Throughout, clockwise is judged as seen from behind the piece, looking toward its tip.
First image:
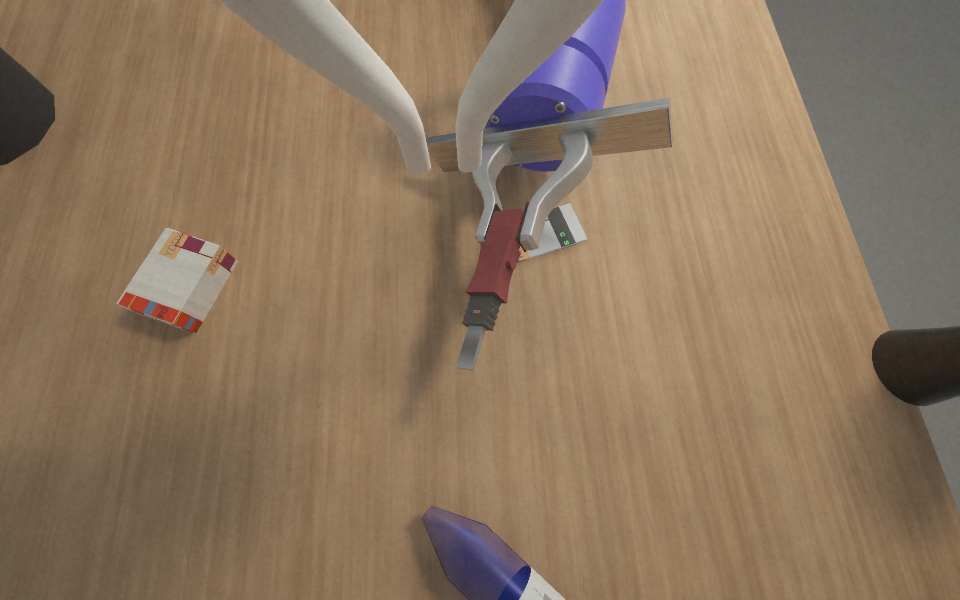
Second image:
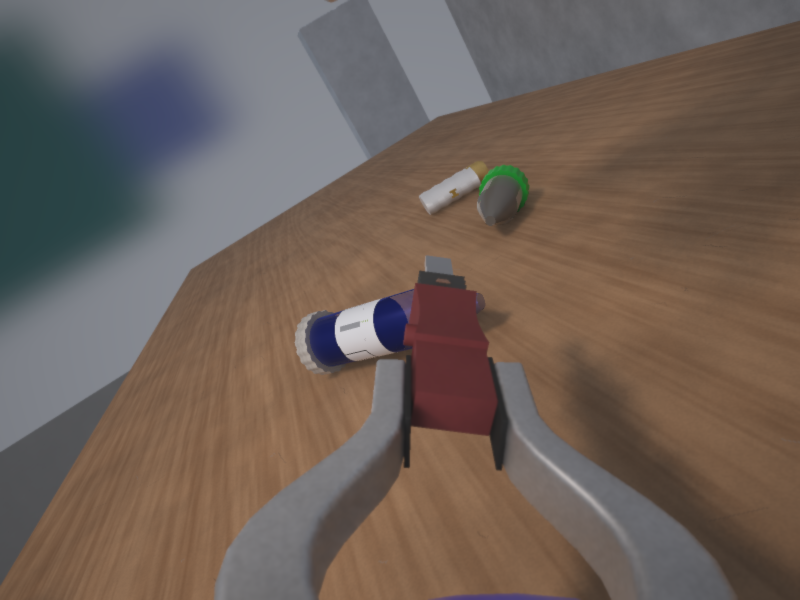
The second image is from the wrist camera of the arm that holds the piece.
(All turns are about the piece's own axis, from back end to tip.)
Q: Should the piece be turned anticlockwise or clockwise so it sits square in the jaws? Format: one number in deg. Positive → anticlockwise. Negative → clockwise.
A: +7
